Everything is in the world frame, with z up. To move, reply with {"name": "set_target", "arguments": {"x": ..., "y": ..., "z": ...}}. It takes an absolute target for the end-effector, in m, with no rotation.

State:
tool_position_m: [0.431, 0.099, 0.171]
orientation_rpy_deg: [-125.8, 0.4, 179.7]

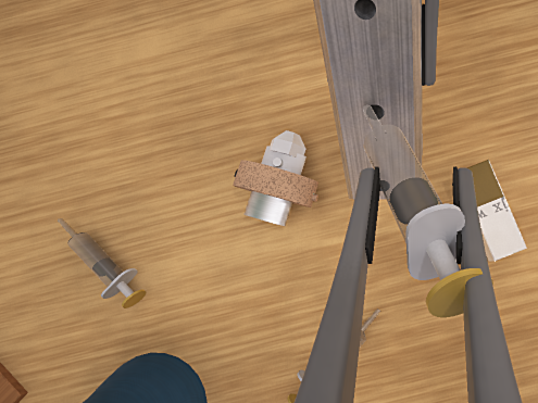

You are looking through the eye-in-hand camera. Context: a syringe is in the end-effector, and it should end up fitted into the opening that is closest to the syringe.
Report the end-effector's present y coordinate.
0.099 m
